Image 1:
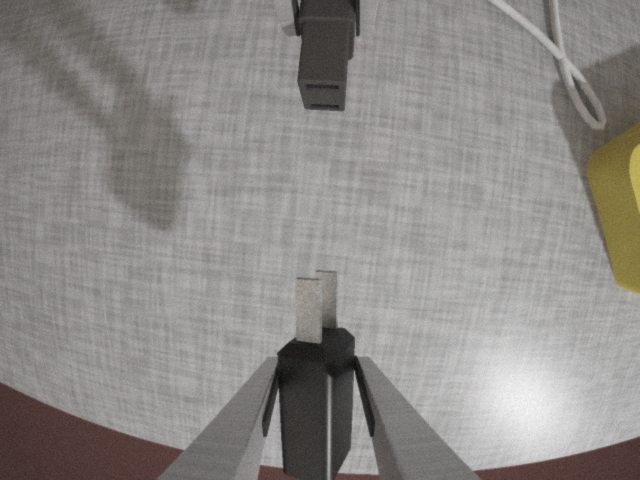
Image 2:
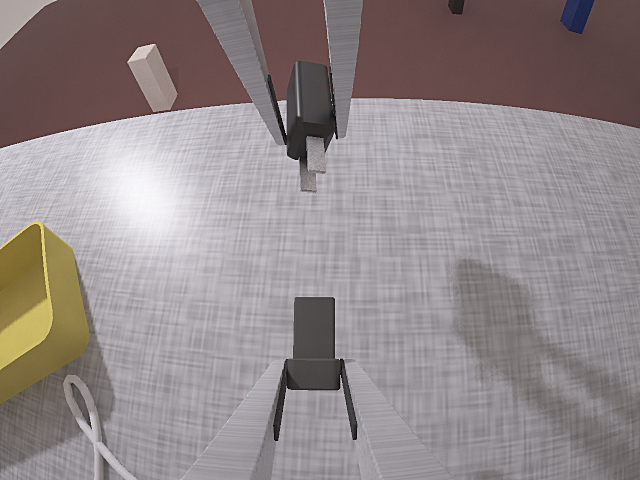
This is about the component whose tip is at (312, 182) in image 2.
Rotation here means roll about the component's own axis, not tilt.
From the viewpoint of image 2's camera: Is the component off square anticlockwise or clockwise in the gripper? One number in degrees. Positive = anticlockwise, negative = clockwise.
-21
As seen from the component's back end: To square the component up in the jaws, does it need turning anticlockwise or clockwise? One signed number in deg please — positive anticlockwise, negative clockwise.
-21
